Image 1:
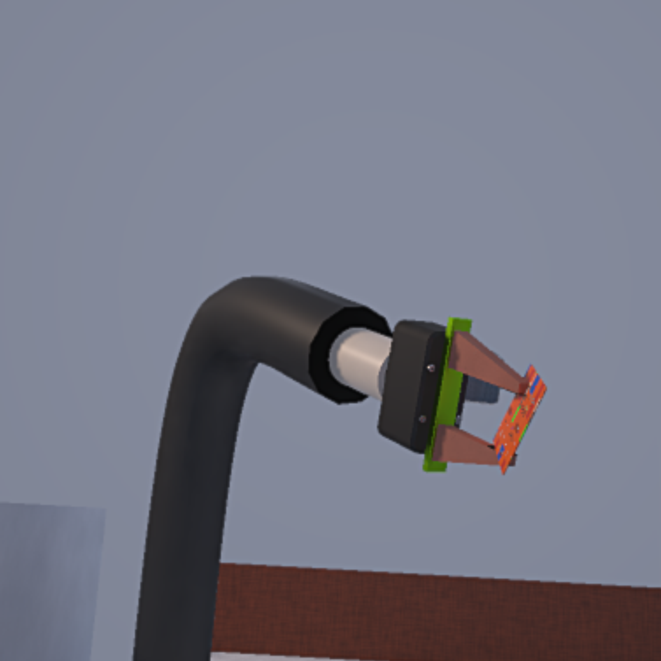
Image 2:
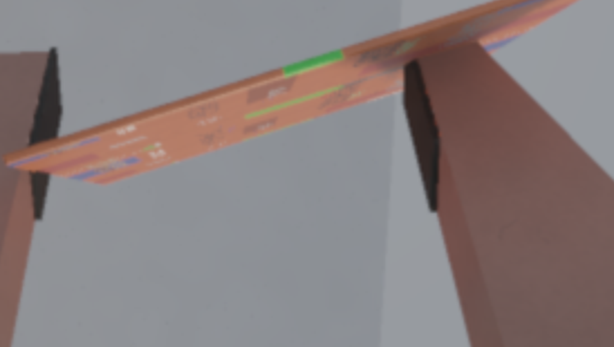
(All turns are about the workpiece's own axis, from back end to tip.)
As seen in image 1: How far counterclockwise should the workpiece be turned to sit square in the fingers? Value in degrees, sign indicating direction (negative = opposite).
+16
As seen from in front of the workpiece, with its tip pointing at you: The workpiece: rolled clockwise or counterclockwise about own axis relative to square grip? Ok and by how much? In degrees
16° clockwise
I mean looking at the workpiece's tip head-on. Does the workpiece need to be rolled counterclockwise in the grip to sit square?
yes
